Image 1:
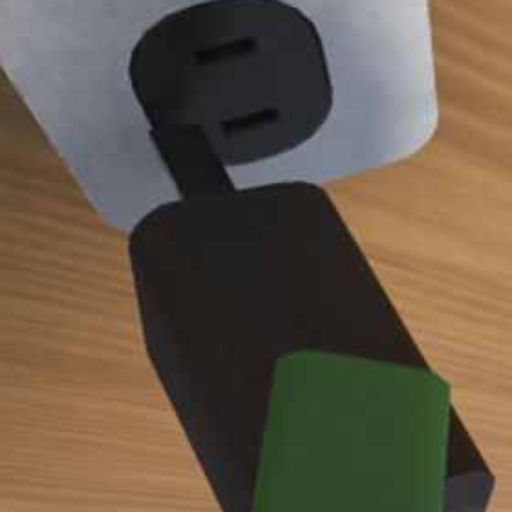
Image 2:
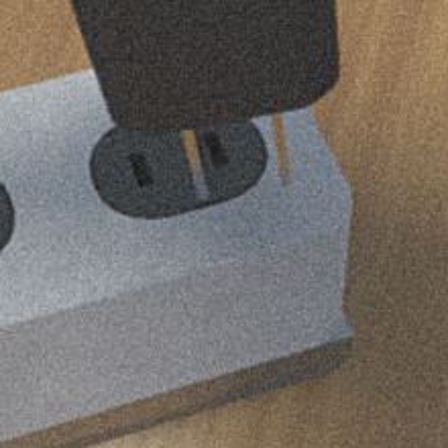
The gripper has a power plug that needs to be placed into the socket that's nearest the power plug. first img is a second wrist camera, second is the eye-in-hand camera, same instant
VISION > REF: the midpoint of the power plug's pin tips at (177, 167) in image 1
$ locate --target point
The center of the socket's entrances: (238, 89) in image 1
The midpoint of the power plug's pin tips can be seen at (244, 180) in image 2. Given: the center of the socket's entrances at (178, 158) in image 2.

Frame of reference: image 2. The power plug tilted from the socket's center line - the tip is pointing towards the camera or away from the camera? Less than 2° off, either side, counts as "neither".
Towards

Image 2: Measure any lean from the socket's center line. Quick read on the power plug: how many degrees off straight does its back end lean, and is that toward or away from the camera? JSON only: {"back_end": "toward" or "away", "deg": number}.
{"back_end": "away", "deg": 3}

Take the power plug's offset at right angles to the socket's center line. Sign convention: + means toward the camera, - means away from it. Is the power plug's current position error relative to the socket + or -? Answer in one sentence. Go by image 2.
The error is +.

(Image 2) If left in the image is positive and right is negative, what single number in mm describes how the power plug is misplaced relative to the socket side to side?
-10 mm

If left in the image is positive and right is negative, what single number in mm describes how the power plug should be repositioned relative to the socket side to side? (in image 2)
+10 mm

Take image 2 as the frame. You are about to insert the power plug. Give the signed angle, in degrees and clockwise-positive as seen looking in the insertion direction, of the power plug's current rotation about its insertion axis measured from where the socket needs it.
+14°

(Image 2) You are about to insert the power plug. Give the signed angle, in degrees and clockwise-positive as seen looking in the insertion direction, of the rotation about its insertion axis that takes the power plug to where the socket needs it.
-14°
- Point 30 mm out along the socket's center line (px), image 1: (322, 282)
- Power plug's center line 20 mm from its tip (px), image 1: (237, 279)
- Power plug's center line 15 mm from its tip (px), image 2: (227, 95)
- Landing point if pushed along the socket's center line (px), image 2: (245, 192)
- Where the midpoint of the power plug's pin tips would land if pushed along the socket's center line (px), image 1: (171, 152)

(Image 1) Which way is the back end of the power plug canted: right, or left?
It's canted right.
